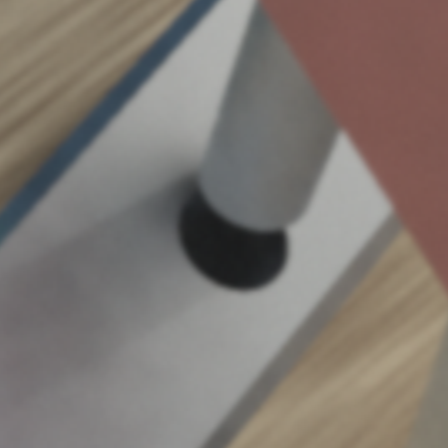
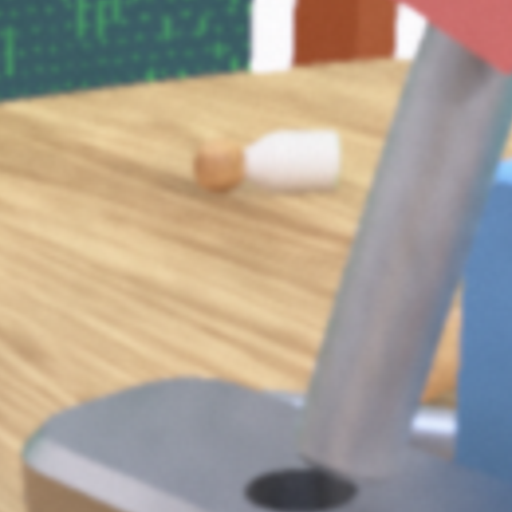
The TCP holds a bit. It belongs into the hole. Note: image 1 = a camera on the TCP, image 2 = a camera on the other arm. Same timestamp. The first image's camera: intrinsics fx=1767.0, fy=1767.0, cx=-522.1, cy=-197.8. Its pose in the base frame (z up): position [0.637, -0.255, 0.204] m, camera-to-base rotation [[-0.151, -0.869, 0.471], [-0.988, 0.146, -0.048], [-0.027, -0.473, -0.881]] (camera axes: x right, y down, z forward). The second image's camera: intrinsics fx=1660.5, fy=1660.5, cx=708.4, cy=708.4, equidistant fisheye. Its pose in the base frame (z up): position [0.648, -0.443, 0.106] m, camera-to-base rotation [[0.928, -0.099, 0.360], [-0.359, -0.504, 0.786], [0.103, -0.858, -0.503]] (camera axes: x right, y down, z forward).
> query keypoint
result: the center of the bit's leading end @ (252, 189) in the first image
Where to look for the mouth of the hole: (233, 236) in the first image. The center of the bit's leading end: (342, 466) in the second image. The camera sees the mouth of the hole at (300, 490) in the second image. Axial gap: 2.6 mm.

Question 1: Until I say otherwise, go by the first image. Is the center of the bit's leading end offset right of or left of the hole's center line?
right

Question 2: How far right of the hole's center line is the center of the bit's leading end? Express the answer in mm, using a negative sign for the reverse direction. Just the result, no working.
+1.3

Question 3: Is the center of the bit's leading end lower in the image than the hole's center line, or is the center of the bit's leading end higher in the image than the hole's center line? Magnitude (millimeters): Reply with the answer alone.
higher, 3.3 mm

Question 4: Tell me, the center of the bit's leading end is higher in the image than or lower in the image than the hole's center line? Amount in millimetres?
higher, 3.3 mm

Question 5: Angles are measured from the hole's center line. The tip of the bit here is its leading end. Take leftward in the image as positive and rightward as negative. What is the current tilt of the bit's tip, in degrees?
-5°

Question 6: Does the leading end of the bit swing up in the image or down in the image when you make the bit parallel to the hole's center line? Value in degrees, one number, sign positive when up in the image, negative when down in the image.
+16

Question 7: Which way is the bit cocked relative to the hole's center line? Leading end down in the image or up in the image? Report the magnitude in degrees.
down, 16°
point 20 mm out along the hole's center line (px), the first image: (326, 168)
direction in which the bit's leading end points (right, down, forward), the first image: [0.11, 0.69, 0.71]
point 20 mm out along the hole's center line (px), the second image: (302, 248)
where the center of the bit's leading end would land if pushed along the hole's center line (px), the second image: (342, 496)
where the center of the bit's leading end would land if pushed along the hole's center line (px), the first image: (241, 197)

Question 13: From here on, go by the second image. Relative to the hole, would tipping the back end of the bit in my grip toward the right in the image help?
No

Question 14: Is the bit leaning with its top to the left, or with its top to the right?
Top to the right
